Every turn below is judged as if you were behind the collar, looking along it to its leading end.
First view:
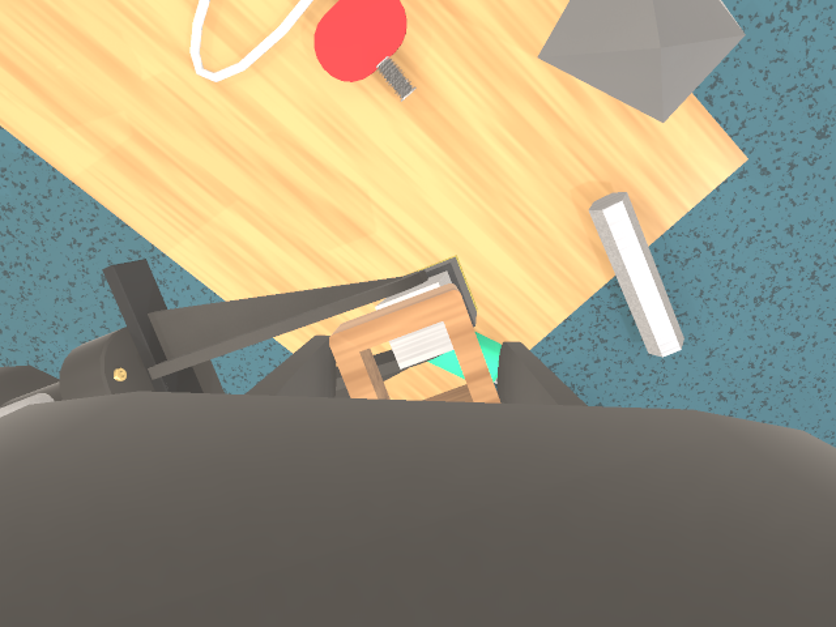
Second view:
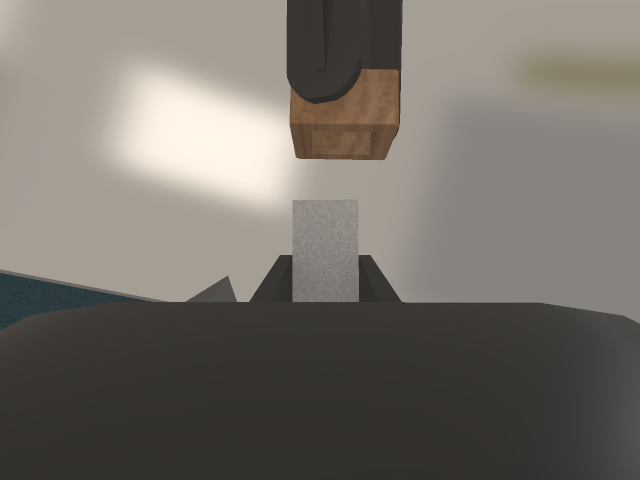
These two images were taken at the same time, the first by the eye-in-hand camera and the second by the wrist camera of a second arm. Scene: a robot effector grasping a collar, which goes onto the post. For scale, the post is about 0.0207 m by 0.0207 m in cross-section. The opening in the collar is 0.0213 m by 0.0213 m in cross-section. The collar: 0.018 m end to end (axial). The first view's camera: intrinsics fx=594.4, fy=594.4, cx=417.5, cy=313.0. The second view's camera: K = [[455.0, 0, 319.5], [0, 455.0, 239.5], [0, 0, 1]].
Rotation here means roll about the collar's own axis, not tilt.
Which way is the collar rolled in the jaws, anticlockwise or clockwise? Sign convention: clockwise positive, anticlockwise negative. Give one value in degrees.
-22
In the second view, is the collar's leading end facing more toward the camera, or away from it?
Toward
